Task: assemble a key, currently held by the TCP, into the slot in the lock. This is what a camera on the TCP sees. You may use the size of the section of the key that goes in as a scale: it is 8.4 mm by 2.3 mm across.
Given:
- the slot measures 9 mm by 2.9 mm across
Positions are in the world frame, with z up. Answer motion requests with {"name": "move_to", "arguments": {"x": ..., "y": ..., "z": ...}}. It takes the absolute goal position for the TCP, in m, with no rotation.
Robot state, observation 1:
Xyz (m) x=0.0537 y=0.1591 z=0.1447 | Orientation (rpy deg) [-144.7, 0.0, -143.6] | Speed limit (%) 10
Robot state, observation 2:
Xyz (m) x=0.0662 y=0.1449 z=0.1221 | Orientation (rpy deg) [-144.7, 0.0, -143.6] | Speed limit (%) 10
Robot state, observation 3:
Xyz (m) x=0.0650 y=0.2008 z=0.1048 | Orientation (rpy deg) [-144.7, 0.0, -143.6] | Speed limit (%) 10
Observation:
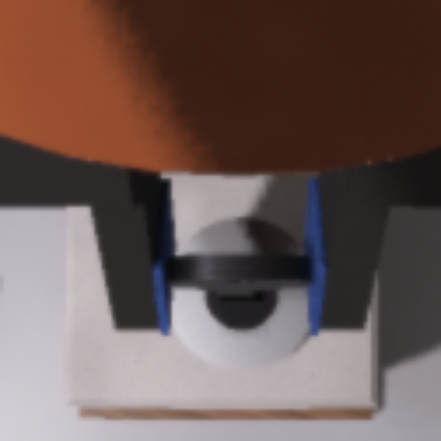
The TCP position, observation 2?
x=0.0662 y=0.1449 z=0.1221
